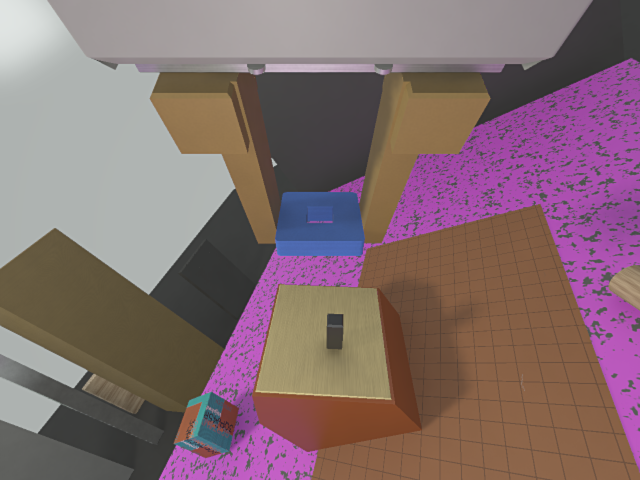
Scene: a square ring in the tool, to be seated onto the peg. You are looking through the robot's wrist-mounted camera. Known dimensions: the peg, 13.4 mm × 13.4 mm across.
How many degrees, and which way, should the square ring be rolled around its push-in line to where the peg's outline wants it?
3.2° clockwise.
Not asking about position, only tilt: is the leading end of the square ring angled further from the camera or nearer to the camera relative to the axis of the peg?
Further
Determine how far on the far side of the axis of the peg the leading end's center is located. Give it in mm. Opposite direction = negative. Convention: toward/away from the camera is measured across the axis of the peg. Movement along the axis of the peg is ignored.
-3.1
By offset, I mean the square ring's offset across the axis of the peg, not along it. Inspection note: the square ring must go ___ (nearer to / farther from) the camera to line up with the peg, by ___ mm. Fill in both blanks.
Farther from, 3.1 mm
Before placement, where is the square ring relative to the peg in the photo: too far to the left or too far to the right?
It's too far to the left.
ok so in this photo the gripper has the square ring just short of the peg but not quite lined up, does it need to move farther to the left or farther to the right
farther to the right
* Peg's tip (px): (335, 319)
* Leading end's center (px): (319, 229)
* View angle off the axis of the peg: 38.2°
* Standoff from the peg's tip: 89.9 mm
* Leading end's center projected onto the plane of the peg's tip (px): (320, 322)
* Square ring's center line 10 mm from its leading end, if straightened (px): (319, 215)
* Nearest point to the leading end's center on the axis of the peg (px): (339, 226)
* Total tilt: 4.5°
